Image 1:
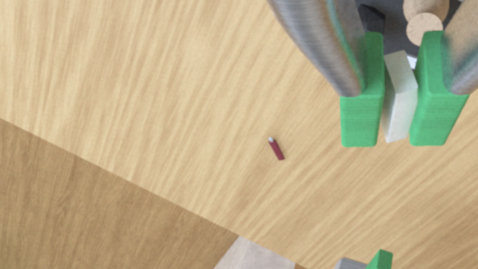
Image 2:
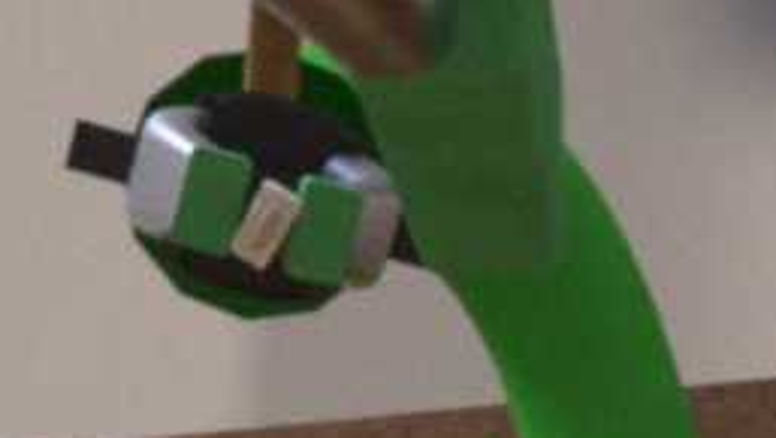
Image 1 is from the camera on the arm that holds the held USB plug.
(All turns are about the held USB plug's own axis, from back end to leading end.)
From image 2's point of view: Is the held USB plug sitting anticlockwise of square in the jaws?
No
